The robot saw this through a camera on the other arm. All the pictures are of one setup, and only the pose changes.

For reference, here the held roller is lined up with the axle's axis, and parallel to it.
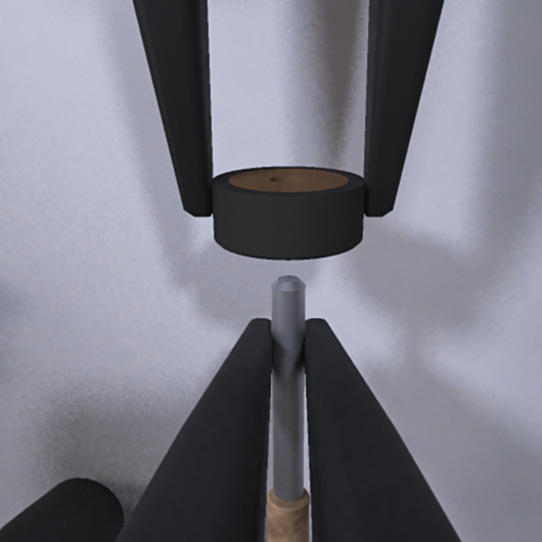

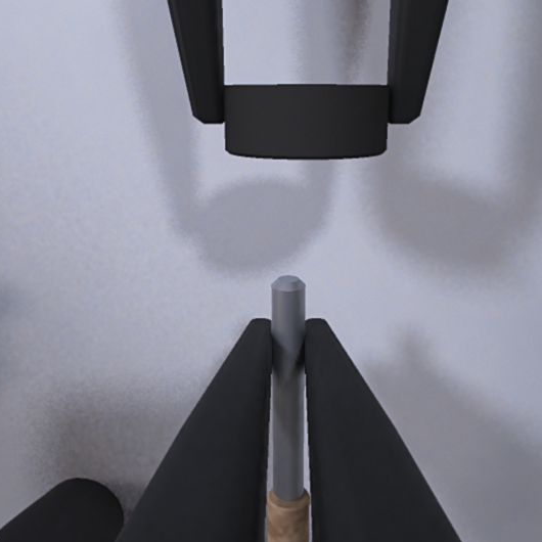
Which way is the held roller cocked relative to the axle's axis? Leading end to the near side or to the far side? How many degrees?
3.7° to the near side
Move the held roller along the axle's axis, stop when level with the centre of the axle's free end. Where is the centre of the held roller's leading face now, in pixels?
(304, 285)
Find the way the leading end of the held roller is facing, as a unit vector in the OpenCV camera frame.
[0.00, 0.96, 0.28]
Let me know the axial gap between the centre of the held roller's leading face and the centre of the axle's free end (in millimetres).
32.6

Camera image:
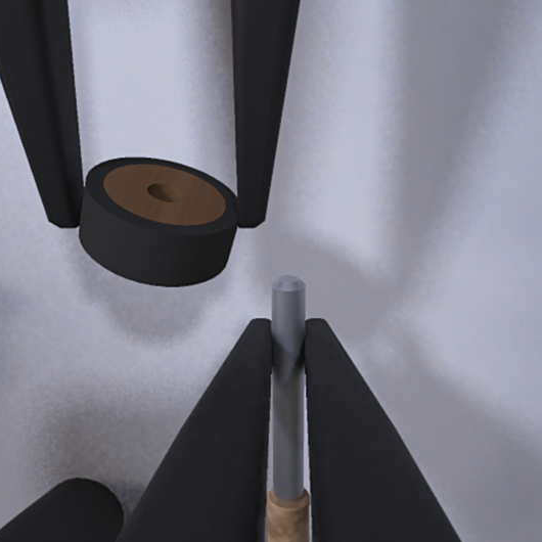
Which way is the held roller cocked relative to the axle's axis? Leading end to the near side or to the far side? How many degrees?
14.6° to the far side
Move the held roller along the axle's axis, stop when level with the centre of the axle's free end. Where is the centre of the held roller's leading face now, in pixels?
(158, 279)
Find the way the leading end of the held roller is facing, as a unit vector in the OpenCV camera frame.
[-0.28, 0.81, 0.52]
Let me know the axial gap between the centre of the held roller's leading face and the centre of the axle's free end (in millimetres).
9.2

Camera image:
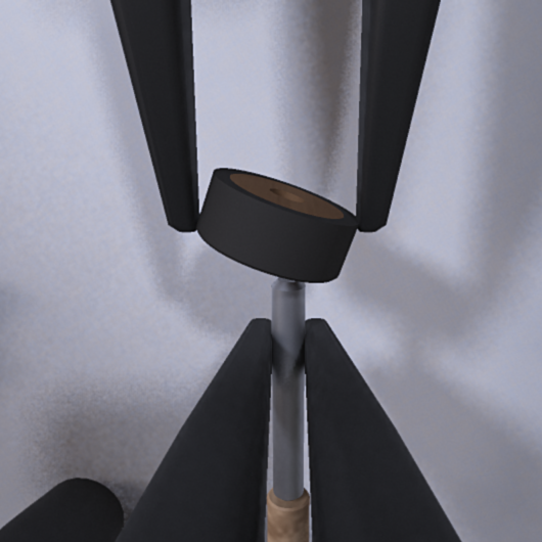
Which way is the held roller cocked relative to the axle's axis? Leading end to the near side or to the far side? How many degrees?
1.6° to the near side
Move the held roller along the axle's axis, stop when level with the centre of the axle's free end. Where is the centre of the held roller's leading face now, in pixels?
(268, 282)
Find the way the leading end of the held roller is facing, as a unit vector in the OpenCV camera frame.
[-0.33, 0.90, 0.29]
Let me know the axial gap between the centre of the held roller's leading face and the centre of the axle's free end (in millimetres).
8.2

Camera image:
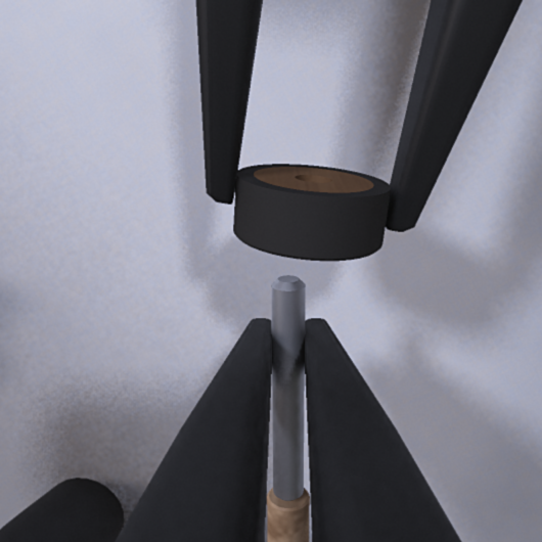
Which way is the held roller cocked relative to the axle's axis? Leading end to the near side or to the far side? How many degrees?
0.1° to the far side
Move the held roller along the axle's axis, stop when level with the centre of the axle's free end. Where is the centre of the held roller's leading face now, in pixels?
(307, 280)
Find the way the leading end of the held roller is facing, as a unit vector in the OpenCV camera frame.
[-0.09, 0.94, 0.34]
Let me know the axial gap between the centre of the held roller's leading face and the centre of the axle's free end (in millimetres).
11.2

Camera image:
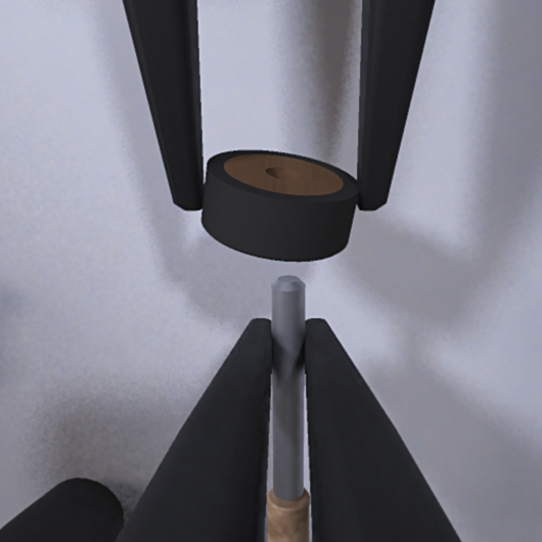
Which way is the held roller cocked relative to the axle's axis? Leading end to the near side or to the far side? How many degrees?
6.9° to the far side
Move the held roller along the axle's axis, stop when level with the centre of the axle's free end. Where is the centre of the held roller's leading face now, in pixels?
(275, 277)
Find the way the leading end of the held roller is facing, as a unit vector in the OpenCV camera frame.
[-0.16, 0.88, 0.44]
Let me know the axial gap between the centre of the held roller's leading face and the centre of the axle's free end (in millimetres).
12.6

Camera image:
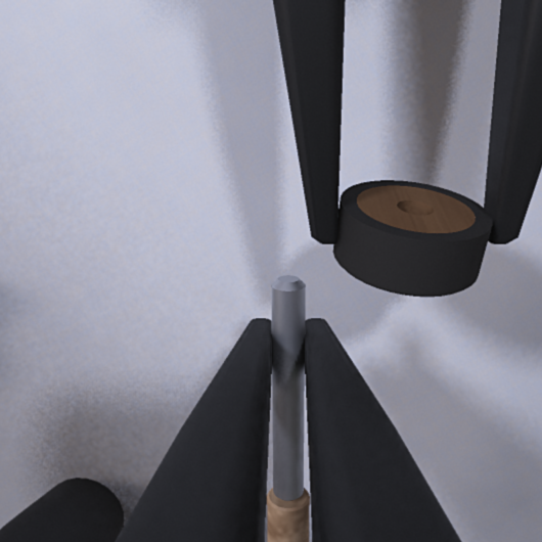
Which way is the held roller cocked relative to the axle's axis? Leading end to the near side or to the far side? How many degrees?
8.8° to the far side
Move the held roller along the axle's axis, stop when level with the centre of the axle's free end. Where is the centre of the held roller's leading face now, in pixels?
(403, 276)
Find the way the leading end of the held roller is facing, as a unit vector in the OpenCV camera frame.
[-0.09, 0.87, 0.49]
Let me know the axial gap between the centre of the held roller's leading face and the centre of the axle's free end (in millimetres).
4.2

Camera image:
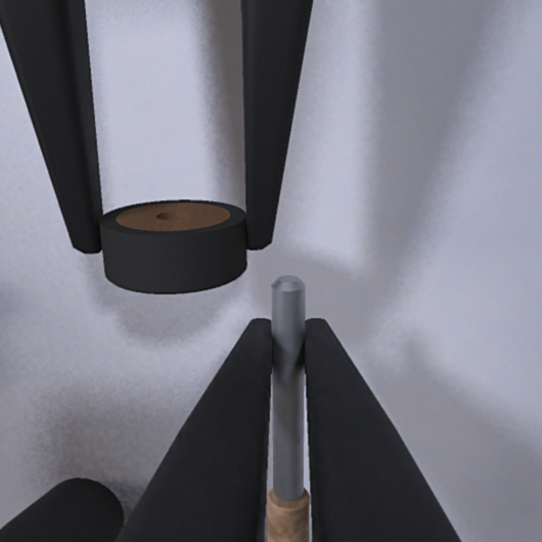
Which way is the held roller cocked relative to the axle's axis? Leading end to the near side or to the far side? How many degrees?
0.0°
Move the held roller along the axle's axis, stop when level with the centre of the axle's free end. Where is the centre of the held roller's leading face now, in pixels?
(177, 270)
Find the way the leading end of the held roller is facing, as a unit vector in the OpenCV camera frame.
[0.00, 0.94, 0.34]
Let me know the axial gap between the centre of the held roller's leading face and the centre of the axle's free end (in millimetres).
0.1
